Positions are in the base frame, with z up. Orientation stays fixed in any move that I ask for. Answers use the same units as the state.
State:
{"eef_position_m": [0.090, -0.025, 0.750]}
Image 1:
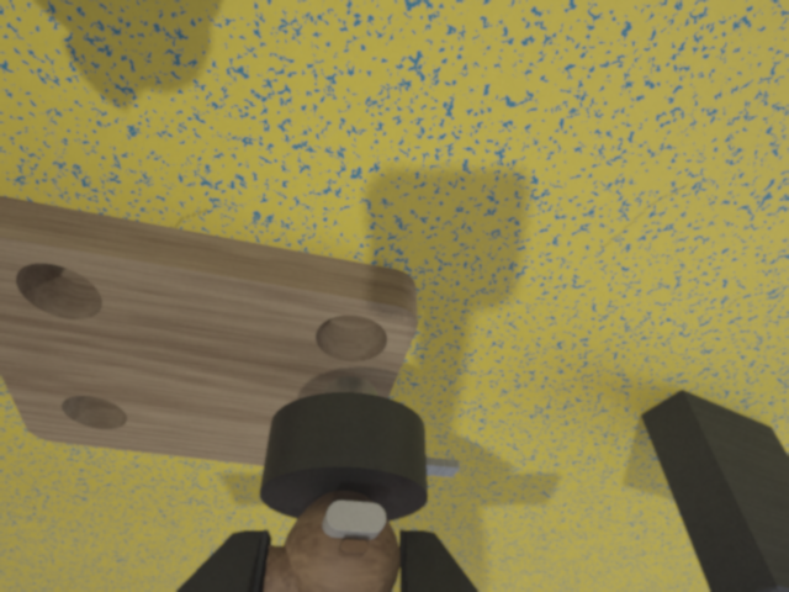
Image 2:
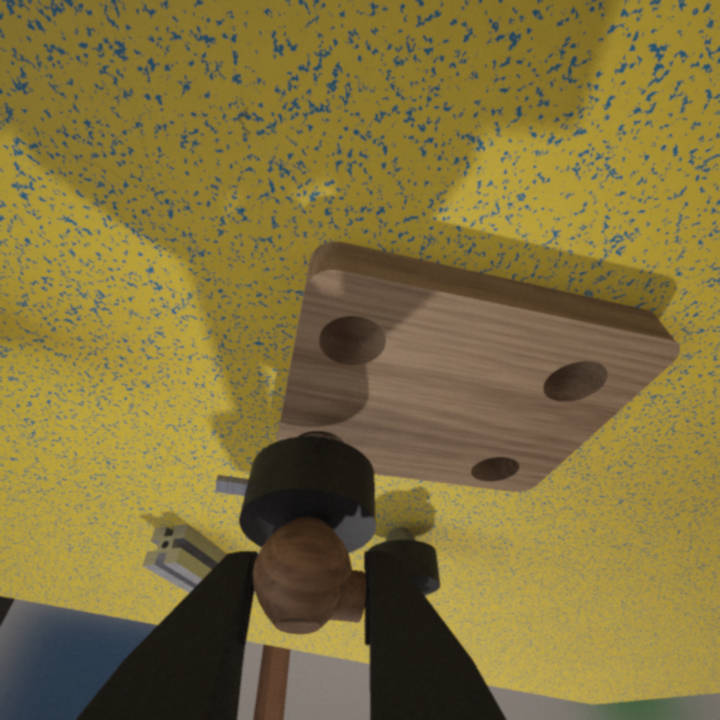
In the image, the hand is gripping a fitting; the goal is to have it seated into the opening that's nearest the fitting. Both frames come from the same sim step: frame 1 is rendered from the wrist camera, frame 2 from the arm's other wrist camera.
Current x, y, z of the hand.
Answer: [0.090, -0.025, 0.750]
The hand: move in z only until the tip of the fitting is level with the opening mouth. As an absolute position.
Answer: [0.090, -0.025, 0.743]
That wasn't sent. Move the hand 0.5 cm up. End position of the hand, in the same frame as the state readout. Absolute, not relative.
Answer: [0.090, -0.025, 0.755]
